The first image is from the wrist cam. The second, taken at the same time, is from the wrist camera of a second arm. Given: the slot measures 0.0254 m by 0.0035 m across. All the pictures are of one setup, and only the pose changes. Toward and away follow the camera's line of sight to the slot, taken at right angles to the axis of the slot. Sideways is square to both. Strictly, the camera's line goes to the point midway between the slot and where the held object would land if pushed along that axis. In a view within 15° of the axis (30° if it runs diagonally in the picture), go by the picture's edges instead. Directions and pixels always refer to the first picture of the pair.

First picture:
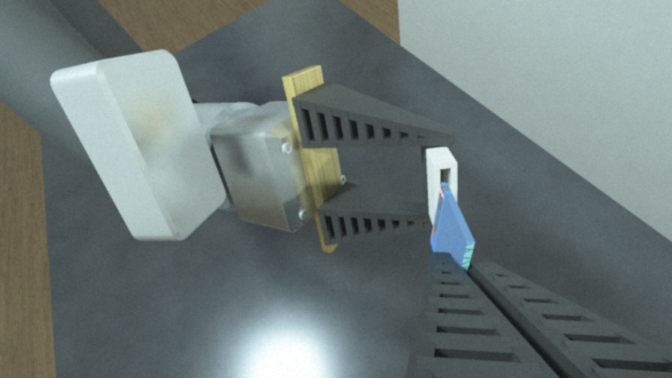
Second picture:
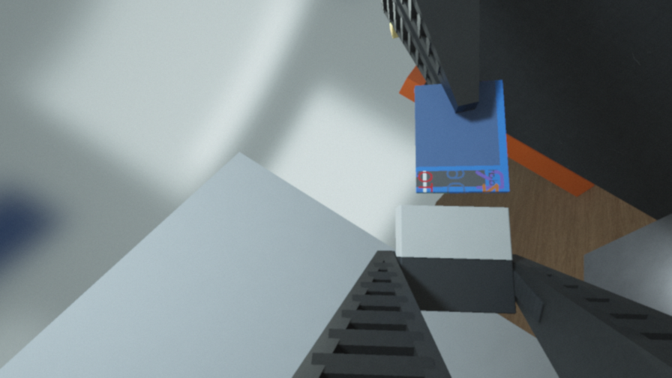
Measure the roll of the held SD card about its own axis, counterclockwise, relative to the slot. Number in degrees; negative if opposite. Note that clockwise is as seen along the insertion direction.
-10
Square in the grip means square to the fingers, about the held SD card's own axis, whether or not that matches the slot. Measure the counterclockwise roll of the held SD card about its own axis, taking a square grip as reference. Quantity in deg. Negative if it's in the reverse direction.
0
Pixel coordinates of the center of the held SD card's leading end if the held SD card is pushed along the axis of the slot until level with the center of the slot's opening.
(436, 207)
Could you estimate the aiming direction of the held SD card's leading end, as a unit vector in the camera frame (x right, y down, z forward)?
[0.08, -0.48, 0.88]

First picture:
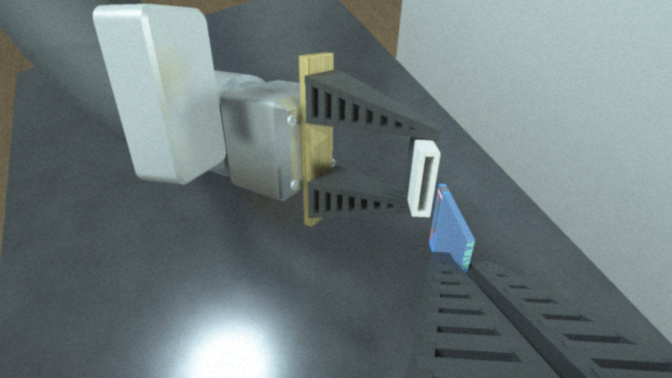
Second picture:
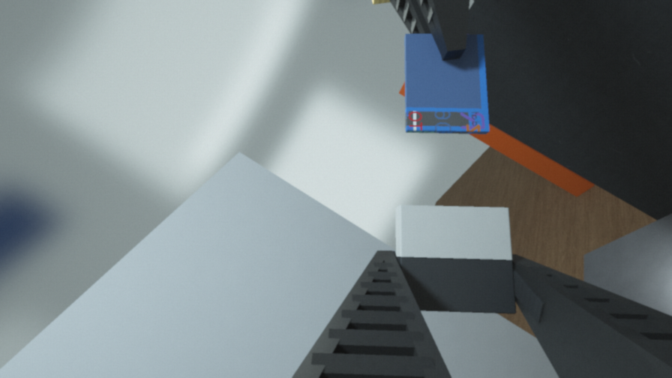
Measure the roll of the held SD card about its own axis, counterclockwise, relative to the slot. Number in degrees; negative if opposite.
0
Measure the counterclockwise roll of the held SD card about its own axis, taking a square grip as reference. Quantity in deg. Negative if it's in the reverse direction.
0
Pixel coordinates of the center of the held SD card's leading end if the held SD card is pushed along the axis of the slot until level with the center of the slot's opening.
(425, 185)
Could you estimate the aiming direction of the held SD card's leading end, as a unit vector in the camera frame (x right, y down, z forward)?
[0.06, -0.45, 0.89]

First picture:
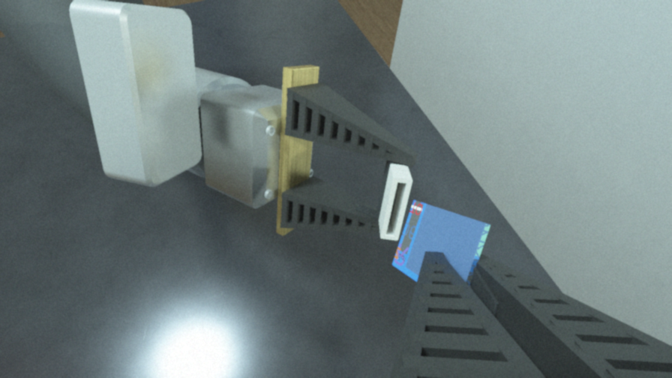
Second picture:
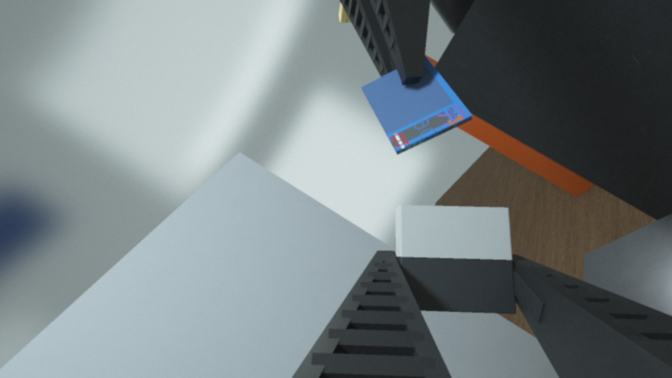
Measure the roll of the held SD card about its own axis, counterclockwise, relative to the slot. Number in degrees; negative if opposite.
-16
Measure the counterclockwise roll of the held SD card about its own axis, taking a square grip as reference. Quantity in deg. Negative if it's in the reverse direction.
-18
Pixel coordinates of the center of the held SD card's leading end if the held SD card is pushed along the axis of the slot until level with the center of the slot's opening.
(398, 202)
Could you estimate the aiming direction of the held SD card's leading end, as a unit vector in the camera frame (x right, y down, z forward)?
[-0.38, -0.16, 0.91]

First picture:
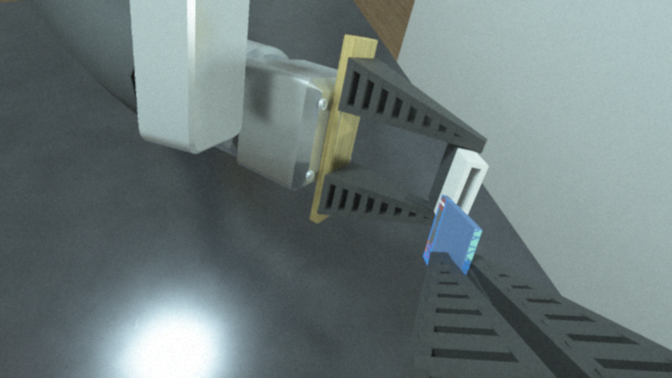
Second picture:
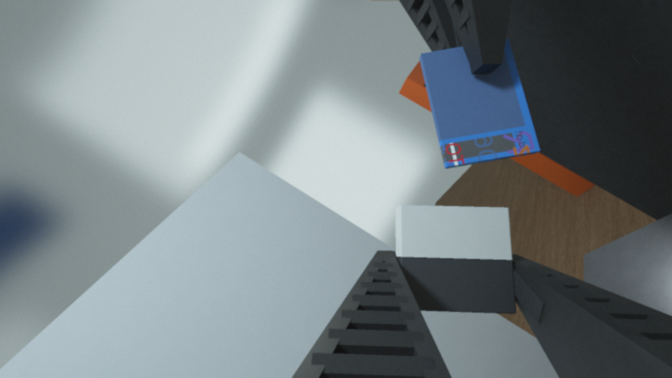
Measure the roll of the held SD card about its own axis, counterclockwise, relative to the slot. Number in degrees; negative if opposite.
0
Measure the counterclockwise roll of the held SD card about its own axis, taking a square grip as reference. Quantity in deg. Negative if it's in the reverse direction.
-10
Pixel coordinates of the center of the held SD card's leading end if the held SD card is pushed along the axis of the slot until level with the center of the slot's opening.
(429, 210)
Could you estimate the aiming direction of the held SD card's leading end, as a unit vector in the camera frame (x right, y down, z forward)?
[0.05, -0.25, 0.97]

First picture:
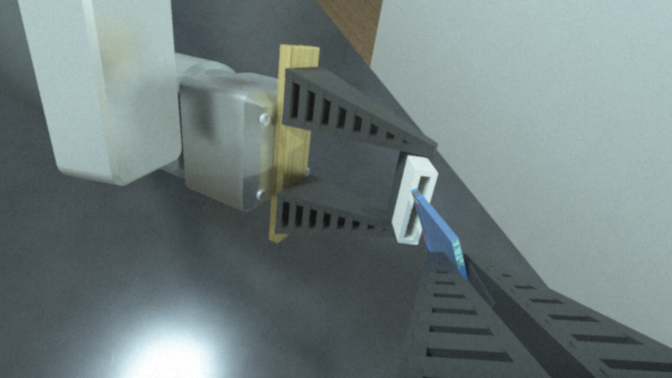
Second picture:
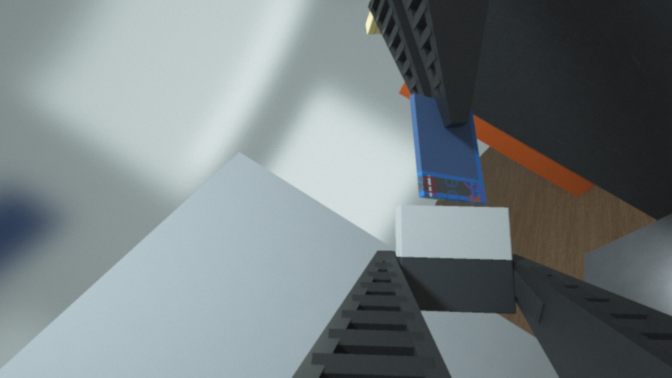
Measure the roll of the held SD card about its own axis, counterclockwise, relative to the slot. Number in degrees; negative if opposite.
27
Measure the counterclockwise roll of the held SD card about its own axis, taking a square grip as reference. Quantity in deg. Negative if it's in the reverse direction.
21
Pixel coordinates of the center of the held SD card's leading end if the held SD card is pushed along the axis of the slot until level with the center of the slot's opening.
(420, 214)
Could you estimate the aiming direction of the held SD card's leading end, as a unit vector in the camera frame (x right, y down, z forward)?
[-0.11, -0.39, 0.91]

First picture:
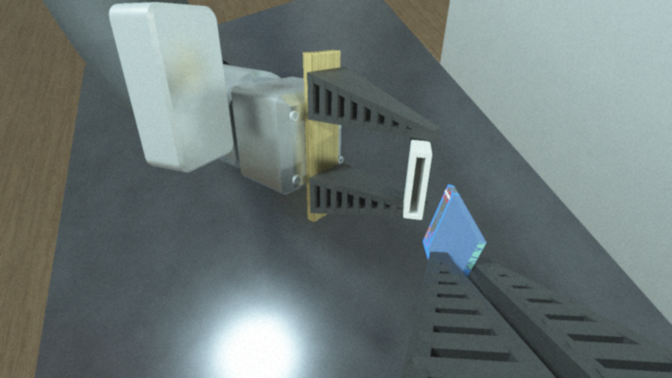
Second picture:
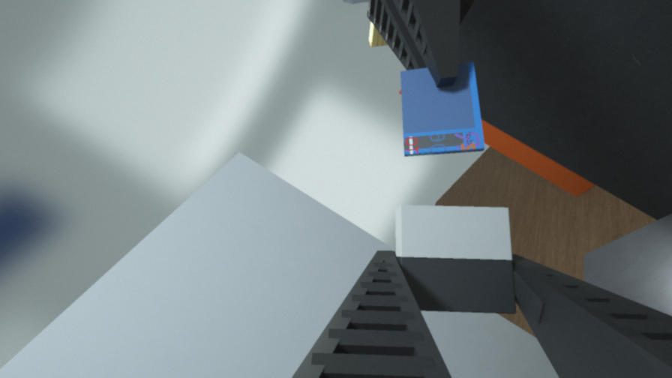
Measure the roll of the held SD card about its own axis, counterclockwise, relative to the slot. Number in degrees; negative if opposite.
-13
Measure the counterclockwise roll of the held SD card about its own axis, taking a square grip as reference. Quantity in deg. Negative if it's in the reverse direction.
-13
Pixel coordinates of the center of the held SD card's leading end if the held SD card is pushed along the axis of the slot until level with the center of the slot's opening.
(434, 190)
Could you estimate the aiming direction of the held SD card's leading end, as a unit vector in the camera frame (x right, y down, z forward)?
[0.06, -0.45, 0.89]
